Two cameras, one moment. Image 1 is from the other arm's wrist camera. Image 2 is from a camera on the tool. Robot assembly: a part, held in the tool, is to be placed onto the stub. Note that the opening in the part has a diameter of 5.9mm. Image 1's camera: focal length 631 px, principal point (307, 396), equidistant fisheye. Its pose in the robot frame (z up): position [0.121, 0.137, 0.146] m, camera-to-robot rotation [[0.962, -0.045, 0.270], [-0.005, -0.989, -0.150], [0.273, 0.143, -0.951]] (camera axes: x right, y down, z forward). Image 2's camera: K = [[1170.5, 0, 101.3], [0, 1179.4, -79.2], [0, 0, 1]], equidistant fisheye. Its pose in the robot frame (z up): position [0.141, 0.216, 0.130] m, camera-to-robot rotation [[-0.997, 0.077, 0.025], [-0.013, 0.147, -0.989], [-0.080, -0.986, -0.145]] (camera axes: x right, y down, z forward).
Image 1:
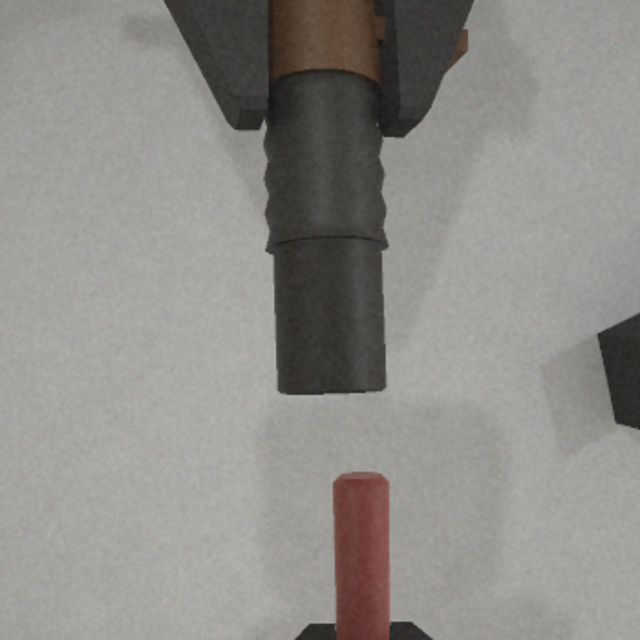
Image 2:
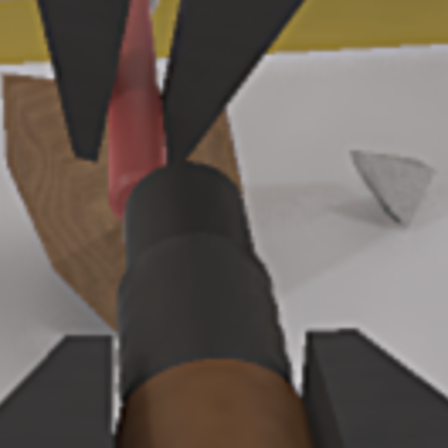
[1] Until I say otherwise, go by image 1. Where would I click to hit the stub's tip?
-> (360, 475)
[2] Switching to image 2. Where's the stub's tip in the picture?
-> (139, 202)
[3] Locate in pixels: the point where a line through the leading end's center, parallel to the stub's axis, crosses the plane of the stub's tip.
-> (179, 167)
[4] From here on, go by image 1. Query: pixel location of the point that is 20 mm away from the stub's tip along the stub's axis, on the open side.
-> (353, 264)
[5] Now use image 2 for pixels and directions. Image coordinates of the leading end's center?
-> (184, 213)
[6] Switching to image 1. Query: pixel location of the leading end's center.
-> (332, 391)
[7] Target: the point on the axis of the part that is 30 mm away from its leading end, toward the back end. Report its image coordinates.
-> (319, 72)
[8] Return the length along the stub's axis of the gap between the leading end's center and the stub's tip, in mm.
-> 8.2 mm
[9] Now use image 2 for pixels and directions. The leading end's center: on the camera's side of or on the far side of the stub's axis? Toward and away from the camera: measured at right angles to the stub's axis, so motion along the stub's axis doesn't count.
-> Camera's side
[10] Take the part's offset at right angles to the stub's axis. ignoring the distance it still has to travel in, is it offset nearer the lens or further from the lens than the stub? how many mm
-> nearer the lens, 2.9 mm
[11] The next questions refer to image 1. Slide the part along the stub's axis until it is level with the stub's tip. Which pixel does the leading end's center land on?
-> (334, 483)
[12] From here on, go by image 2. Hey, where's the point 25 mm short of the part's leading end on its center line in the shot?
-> (208, 409)
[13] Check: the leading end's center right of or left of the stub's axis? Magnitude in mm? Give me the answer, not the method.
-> Right, 3.6 mm
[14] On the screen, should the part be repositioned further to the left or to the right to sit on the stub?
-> It should be repositioned further to the left.
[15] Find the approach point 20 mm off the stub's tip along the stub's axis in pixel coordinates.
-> (146, 333)
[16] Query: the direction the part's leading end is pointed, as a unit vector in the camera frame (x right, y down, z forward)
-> [0.00, -0.25, 0.97]
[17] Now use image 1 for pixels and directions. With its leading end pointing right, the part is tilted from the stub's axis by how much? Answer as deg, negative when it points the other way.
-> 0
